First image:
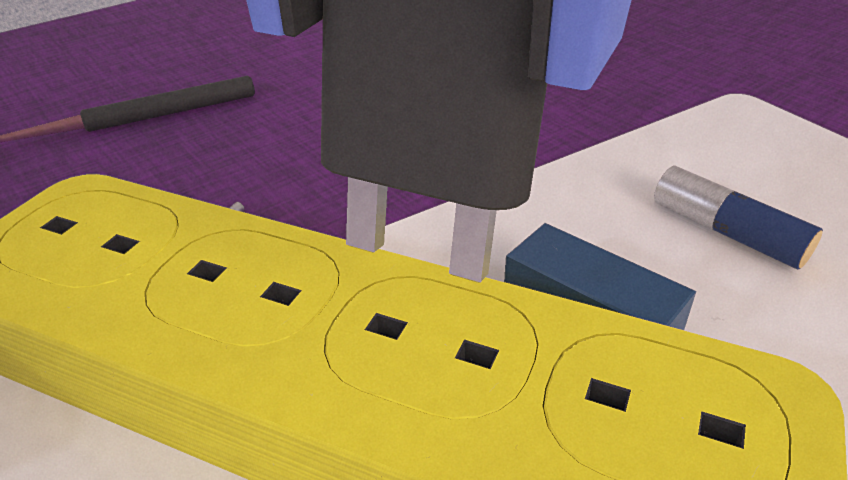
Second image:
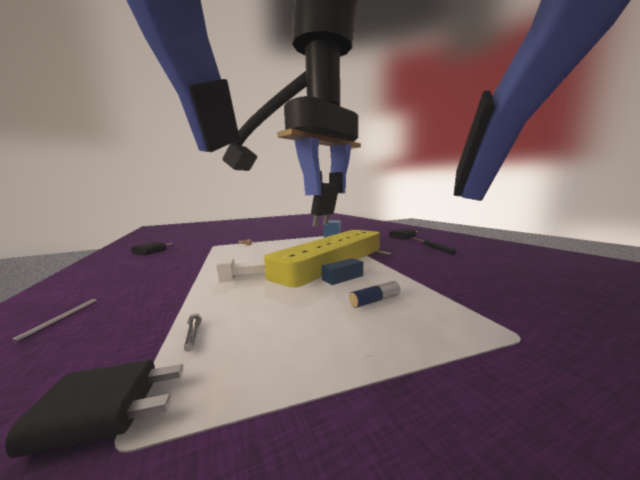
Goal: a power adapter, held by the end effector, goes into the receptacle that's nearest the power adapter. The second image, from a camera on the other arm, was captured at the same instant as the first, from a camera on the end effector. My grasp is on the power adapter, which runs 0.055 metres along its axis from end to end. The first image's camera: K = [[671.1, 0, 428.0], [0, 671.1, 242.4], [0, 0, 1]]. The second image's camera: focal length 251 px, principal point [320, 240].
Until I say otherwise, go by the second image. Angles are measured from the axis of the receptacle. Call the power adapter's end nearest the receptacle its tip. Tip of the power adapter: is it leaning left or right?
Left.
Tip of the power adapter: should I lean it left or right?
Right.
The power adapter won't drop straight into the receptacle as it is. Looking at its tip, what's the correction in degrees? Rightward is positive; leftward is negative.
+12°
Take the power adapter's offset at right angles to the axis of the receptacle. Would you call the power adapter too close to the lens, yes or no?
No
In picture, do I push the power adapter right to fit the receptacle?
Yes
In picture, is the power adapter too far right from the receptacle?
No
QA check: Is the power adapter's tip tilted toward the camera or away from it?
The tip is tilted 9° away from the camera.
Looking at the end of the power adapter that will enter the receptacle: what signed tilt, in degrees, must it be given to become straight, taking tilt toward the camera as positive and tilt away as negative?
9°
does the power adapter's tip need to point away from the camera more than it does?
no
